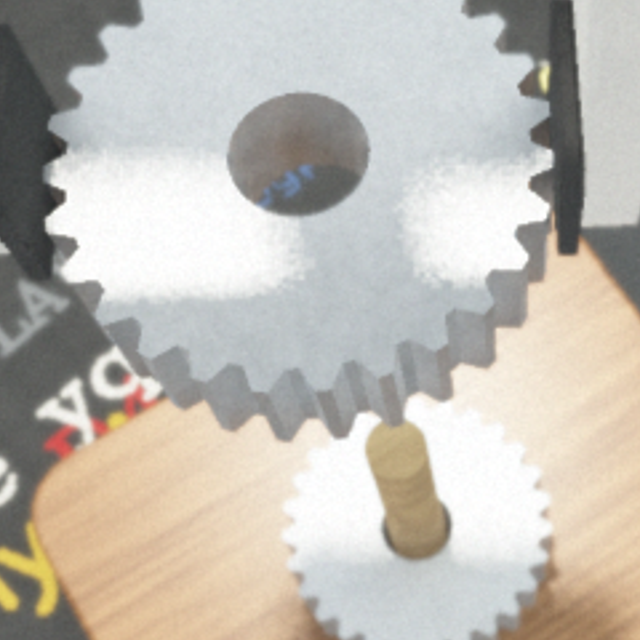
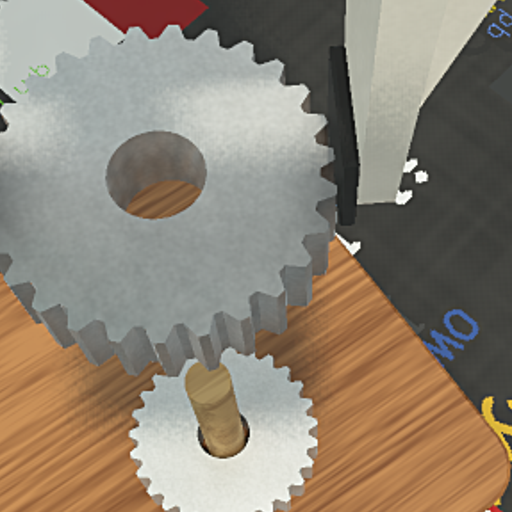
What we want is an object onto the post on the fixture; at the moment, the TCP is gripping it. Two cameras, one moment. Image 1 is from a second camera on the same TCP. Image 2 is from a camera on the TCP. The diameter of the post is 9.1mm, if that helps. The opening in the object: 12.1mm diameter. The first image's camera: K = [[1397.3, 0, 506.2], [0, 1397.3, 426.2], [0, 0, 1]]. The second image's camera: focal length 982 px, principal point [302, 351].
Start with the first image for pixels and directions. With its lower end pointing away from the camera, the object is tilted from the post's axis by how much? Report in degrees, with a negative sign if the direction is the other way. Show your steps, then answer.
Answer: If it were straight, the object would be seen about 30° from end-on
It's seen about 29° from end-on
Its top leans 30 - 29 = 1° closer to the camera, so its lower end points farther from the camera
Answer: +1

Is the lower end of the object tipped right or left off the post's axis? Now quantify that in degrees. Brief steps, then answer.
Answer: Lower end at [317, 221]
10 mm back along its center line: [301, 165]
If it were straight, that would be at [301, 165]
The difference has a component of 0.5 px right
At about 11.75 px/mm, that's 0.5 / 11.75 = 0.0 mm
Its top leans asin(0.0 / 10) = 0° that way
Answer: 0°
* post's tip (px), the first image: [395, 447]
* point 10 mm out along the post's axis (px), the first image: [388, 422]
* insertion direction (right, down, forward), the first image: [0.02, 0.34, 0.94]
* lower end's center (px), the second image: [169, 220]
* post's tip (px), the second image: [207, 381]
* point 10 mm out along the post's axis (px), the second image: [202, 364]
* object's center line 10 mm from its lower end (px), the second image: [158, 182]
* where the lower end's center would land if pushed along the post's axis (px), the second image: [214, 377]
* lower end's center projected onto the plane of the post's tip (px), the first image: [386, 452]
